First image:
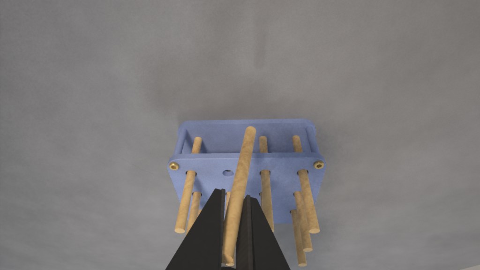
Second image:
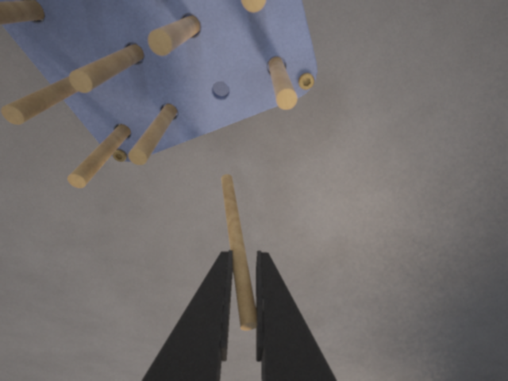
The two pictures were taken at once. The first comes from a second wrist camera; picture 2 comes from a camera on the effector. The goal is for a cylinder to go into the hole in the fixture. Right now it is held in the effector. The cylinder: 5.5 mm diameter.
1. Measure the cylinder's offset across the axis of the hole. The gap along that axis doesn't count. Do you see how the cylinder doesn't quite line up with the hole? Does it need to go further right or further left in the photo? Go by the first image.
It needs to go further left.
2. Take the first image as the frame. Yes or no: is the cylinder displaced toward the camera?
Yes
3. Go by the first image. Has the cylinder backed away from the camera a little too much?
No
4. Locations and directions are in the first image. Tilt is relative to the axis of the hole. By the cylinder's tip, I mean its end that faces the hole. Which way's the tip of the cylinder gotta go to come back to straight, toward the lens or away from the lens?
Toward
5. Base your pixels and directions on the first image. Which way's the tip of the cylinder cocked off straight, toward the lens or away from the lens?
Away
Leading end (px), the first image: (250, 130)
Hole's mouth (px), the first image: (227, 173)
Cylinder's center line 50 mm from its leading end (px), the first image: (235, 206)
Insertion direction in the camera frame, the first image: [0.02, -0.69, 0.73]
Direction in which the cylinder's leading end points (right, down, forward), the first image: [0.15, -0.57, 0.81]
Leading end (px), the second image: (226, 178)
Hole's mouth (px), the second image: (220, 90)
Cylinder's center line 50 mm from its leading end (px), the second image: (240, 267)
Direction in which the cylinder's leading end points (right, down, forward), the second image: [-0.17, -0.66, 0.73]
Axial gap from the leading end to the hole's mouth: 1.7 mm
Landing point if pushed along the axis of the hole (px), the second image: (227, 176)
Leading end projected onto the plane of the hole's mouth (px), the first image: (250, 128)
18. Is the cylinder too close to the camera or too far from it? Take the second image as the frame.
Too far
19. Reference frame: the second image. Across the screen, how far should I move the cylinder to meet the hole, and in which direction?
10.2 mm to the left
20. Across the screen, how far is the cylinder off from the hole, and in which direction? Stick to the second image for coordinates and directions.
10.2 mm to the right
